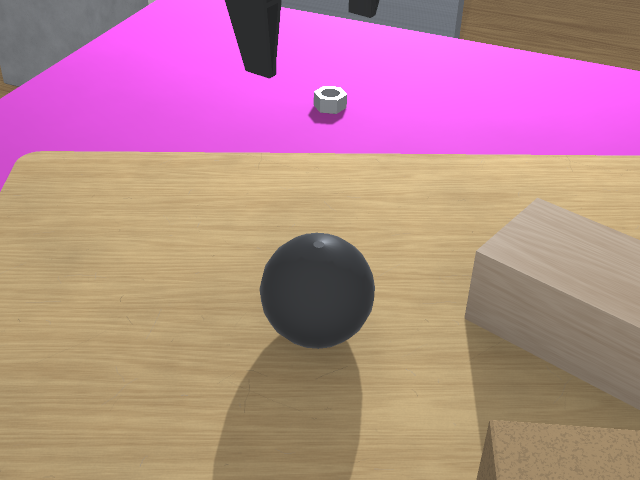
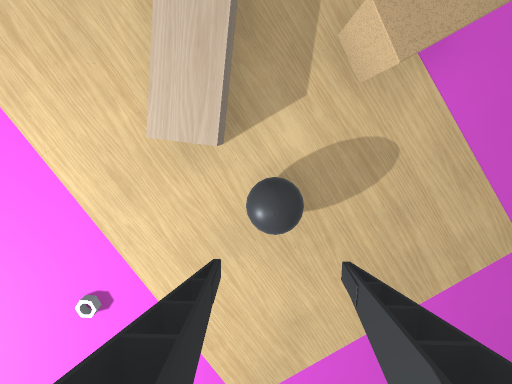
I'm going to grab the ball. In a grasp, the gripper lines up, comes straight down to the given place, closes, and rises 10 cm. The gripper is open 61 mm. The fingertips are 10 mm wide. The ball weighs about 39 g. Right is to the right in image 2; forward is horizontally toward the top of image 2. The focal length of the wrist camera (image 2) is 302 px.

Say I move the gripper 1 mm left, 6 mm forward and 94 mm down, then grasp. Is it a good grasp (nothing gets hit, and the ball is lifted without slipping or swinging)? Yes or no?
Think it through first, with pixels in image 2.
Open fingertips: [235, 209] and [311, 211]
Their height above the table: 45 mm
Way in: clear.
The fingers overlap it by 5 mm from their tips.
They meet a corner or a slope.
That's too steep for friction to hold.
Answer: No

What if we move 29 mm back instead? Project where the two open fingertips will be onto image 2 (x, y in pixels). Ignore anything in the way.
[222, 319] and [338, 322]

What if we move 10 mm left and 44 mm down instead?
[214, 238] and [308, 239]

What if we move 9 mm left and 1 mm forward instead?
[203, 267] and [323, 269]

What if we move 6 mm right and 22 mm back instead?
[233, 307] and [350, 310]

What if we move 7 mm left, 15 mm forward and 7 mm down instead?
[209, 235] and [326, 237]

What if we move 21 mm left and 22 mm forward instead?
[177, 226] and [301, 228]

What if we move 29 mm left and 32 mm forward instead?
[160, 207] and [285, 209]

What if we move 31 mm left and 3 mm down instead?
[162, 264] and [279, 267]
